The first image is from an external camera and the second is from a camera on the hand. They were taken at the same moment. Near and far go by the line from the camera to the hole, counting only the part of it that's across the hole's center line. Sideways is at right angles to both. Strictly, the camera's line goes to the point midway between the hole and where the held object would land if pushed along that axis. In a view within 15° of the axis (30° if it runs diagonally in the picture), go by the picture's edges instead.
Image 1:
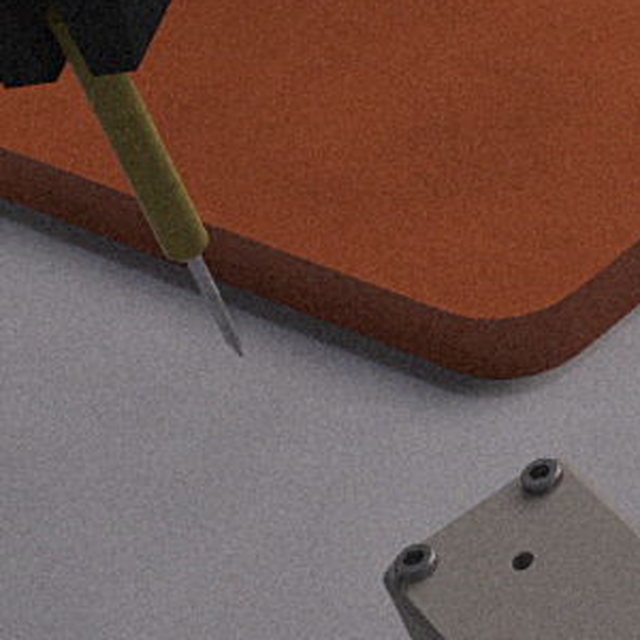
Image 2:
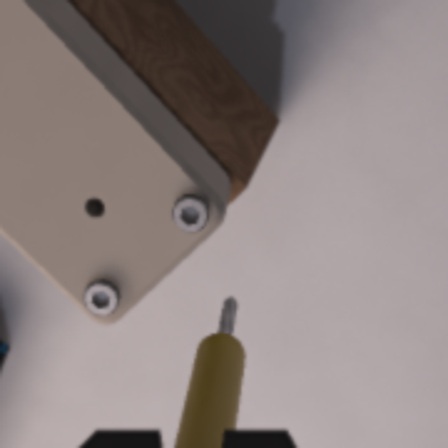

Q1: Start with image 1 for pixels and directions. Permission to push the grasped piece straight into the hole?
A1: Not yet. Move the grasped piece 23 mm to the right and 14 mm nearer to the camera. Then guide it straight in.
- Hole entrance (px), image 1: x=521, y=561
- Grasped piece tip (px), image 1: x=241, y=356
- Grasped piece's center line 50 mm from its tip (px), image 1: x=107, y=86
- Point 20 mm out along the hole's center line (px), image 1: x=479, y=469
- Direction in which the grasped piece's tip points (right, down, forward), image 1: [0.23, 0.79, 0.57]
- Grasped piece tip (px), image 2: x=231, y=297
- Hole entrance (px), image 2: x=95, y=207
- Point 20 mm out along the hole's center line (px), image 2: x=75, y=241
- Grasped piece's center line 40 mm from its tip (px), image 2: x=209, y=419
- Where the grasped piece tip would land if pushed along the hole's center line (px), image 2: x=247, y=205
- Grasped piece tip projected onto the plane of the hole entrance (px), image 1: x=354, y=578
